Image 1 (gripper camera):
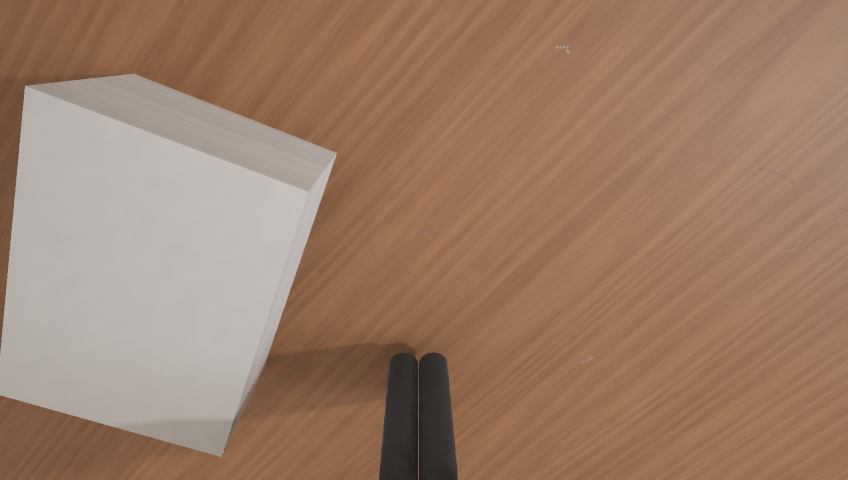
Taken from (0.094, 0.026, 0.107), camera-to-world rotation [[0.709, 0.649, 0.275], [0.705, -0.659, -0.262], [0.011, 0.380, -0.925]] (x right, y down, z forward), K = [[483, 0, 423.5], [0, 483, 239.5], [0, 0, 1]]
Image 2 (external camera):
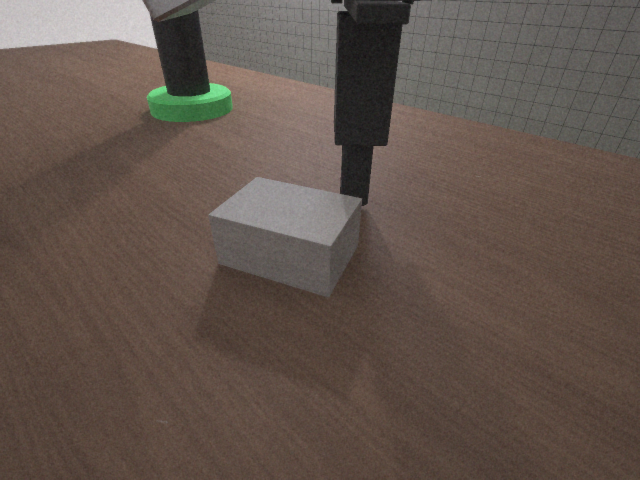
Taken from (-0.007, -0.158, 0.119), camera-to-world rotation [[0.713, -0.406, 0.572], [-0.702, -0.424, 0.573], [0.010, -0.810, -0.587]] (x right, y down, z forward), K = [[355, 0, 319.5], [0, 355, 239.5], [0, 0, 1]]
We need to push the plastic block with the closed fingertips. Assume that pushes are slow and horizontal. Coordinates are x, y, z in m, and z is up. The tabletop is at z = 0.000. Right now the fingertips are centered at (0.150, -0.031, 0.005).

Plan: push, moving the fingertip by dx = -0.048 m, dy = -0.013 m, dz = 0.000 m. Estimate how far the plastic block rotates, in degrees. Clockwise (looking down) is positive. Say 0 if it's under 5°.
12

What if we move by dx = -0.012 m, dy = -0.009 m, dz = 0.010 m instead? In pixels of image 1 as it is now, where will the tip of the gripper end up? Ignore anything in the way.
(356, 400)
